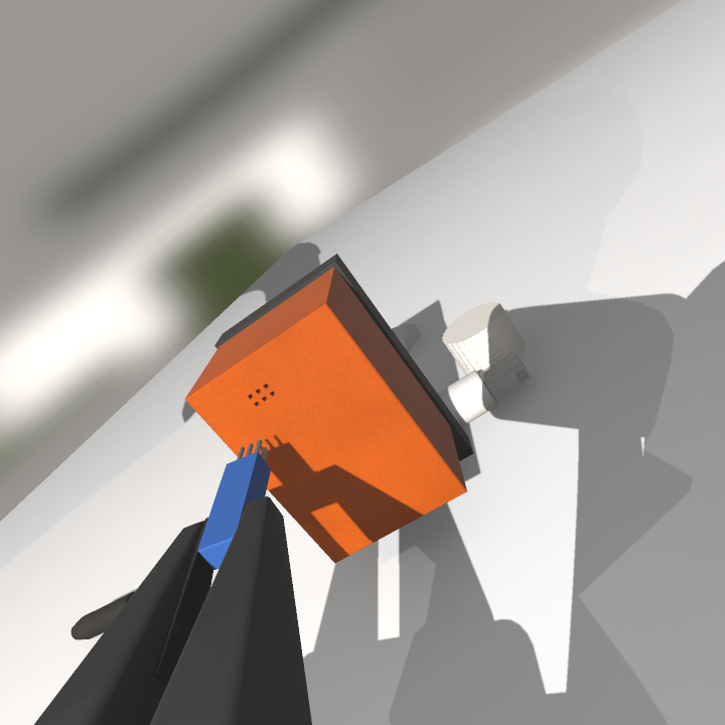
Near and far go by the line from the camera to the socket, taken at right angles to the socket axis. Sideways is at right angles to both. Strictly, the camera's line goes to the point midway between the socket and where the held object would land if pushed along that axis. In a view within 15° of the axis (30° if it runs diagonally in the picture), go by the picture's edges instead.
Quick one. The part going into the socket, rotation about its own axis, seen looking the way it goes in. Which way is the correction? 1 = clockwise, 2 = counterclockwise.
2

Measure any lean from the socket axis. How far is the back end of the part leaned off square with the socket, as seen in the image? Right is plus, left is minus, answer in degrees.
2°

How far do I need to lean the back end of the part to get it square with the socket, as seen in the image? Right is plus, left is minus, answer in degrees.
-2°

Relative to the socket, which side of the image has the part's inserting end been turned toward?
Left

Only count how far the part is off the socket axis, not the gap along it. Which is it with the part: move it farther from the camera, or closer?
Move it closer to the camera, 11.0 mm.

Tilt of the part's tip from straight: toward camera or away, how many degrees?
Toward, 4°

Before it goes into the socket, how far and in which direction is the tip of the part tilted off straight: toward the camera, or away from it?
4° toward the camera

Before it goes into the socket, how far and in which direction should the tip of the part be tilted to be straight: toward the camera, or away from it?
4° away from the camera
